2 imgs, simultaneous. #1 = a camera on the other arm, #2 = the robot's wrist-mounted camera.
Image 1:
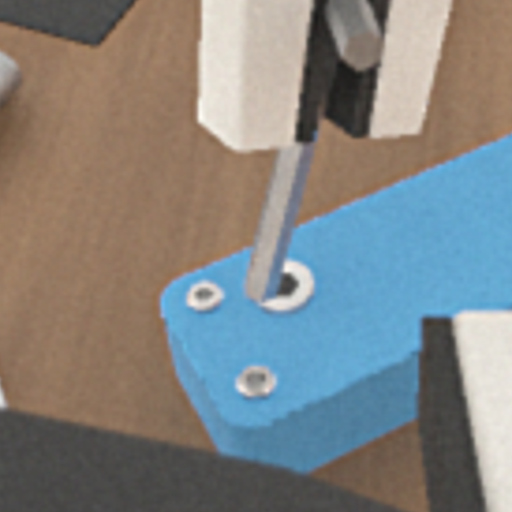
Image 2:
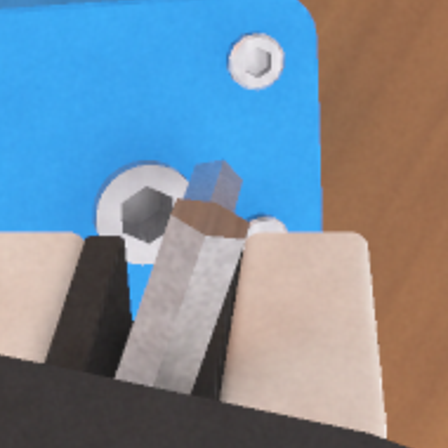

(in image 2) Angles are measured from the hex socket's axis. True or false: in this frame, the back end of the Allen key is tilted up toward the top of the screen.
False

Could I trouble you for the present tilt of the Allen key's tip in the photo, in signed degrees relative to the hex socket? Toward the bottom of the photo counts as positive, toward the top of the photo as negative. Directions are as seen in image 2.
-5.3°

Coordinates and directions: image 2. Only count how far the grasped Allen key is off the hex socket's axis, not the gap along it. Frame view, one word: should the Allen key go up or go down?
down

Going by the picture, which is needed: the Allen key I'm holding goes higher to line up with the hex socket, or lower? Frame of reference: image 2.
lower

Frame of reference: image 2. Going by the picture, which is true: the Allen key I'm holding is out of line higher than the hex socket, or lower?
higher

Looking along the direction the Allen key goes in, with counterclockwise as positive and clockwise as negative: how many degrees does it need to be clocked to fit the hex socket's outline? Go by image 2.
19.9°

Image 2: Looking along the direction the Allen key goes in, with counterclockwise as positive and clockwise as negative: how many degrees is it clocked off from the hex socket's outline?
-19.9°

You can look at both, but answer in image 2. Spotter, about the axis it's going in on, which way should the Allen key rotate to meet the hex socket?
Counterclockwise

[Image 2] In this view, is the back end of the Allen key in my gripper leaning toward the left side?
Yes

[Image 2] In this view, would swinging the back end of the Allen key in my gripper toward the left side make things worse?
Yes

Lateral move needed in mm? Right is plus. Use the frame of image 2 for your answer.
-4.4 mm
